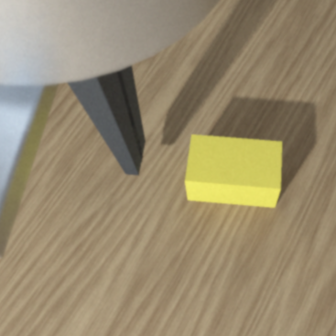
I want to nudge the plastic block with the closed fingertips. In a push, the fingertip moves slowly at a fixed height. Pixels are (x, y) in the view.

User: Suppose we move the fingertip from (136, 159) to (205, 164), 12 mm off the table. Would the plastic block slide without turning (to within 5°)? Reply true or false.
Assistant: true
